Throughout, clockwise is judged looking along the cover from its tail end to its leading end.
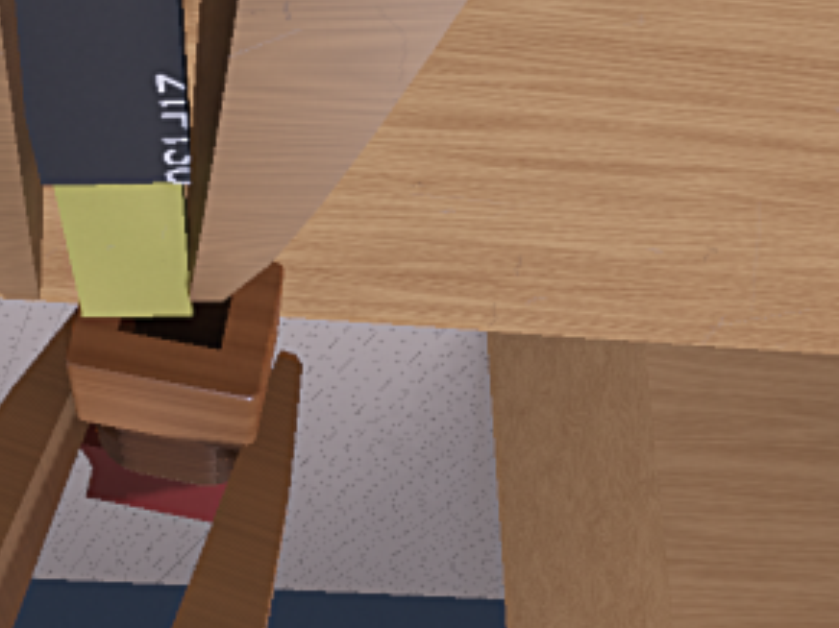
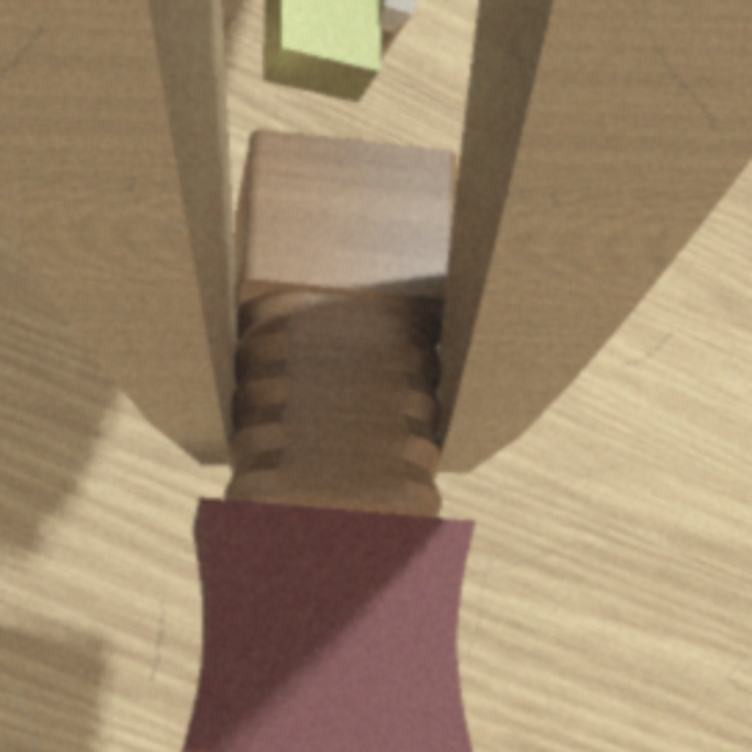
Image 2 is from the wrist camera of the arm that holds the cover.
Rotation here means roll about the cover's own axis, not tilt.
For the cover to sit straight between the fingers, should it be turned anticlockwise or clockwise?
Anticlockwise
